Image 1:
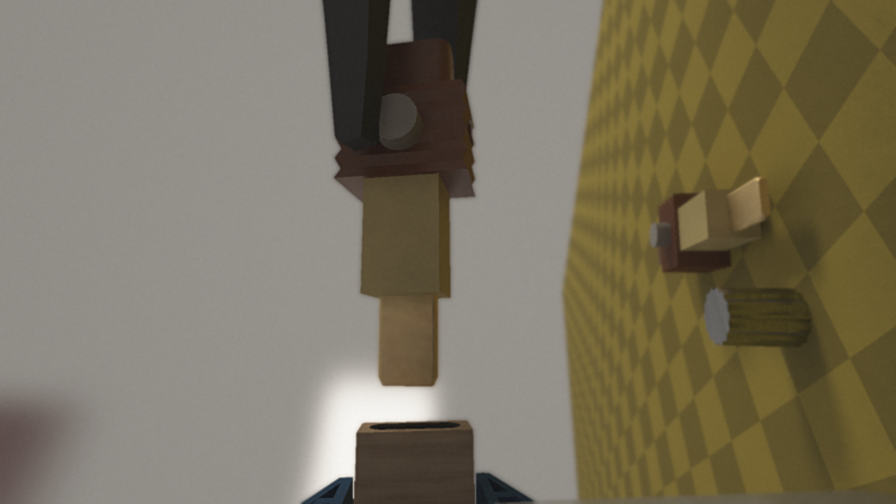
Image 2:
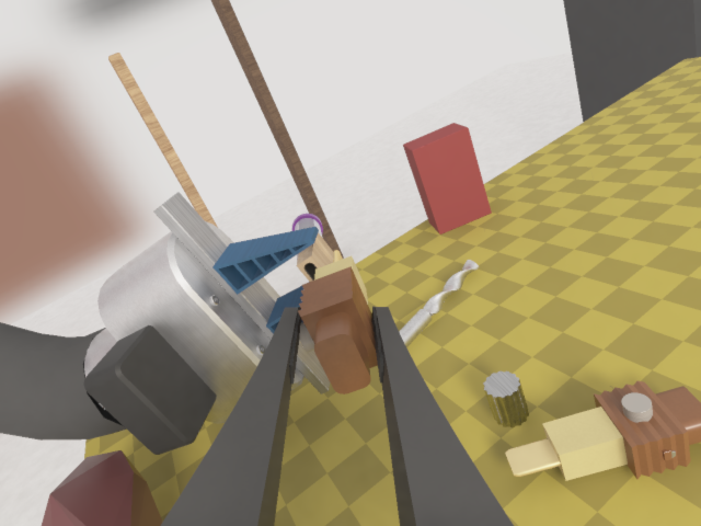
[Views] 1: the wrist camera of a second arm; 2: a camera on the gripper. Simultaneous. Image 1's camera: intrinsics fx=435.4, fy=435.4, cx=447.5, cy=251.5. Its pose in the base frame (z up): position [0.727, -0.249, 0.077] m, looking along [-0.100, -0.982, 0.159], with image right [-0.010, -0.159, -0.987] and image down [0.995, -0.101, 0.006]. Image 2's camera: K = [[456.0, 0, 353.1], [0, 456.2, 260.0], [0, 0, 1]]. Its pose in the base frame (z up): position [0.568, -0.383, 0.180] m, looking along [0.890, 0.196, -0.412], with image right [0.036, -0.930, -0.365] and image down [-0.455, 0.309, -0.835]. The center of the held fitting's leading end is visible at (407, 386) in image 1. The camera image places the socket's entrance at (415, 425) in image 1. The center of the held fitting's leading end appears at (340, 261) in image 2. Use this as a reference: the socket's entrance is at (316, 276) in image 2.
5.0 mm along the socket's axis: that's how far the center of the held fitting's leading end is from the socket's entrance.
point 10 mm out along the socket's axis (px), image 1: (415, 365)
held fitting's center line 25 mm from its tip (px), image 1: (408, 265)
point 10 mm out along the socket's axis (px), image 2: (315, 286)
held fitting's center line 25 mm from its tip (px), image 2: (341, 286)
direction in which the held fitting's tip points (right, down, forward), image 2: [-0.03, -0.40, 0.92]
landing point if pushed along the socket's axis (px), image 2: (340, 256)
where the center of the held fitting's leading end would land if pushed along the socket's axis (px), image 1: (407, 411)
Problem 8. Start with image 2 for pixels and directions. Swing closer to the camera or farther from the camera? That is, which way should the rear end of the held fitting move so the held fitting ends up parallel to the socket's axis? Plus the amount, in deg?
0°
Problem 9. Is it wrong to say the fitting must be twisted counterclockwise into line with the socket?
No
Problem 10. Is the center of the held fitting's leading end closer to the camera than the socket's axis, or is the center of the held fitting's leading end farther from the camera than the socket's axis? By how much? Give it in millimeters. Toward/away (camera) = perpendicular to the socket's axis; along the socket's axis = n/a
10.2 mm closer
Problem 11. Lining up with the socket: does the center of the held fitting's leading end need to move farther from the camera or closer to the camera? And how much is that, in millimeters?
10.2 mm farther
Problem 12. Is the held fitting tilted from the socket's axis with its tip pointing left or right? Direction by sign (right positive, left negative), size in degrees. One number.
0
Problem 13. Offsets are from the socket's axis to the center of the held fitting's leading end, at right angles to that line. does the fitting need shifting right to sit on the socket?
no
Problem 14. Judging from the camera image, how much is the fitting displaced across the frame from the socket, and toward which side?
10.5 mm toward the right
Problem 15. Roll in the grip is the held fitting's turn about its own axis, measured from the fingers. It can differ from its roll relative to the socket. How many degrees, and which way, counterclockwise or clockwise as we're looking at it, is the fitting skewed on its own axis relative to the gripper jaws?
22 degrees counterclockwise
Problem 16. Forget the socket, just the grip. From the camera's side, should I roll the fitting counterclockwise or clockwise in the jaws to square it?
clockwise
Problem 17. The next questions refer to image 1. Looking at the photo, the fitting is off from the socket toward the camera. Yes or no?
No
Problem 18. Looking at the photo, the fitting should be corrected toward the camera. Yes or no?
Yes
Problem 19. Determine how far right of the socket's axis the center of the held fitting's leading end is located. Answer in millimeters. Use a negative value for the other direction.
-1.4
